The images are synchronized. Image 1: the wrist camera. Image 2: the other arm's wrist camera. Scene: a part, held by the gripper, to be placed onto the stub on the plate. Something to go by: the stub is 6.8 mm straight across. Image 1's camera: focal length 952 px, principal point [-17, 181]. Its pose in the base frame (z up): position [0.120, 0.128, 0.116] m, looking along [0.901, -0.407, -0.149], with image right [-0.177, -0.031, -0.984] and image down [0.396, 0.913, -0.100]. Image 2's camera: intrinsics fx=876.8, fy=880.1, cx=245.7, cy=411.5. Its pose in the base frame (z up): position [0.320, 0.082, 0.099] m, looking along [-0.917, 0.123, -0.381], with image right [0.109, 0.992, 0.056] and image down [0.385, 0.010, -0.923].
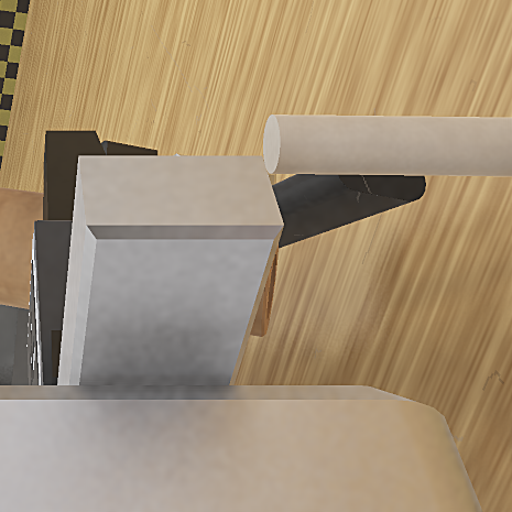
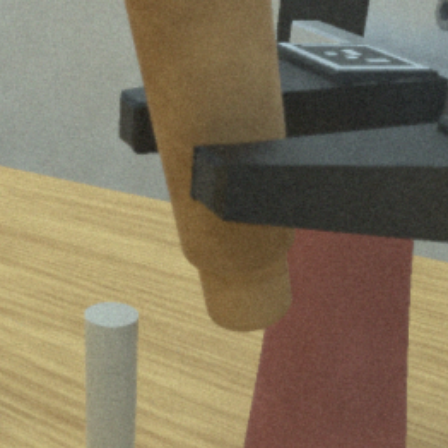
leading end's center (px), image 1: [271, 286]
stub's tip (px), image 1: [271, 144]
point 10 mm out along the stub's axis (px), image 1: [184, 143]
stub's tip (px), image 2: [111, 314]
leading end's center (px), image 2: [249, 303]
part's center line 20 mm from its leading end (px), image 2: [227, 171]
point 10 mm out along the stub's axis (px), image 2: [112, 239]
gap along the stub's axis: 0.0020 m
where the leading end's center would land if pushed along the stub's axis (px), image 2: [247, 316]
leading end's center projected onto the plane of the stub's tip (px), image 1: [290, 286]
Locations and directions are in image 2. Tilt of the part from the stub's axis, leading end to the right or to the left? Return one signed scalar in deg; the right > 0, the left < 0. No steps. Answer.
13
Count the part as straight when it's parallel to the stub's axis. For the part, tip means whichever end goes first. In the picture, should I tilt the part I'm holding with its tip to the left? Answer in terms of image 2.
Yes
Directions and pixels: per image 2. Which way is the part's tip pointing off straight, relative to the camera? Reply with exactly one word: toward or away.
away
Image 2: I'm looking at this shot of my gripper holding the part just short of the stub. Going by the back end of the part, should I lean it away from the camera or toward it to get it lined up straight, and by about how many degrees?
Away from the camera, 17°
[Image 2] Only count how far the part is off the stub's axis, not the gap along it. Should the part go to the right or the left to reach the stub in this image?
The left
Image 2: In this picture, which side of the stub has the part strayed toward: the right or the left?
It has strayed toward the right.
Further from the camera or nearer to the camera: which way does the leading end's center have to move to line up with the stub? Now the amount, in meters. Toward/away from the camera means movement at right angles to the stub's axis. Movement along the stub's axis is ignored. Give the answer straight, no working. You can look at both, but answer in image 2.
0.0017 m nearer
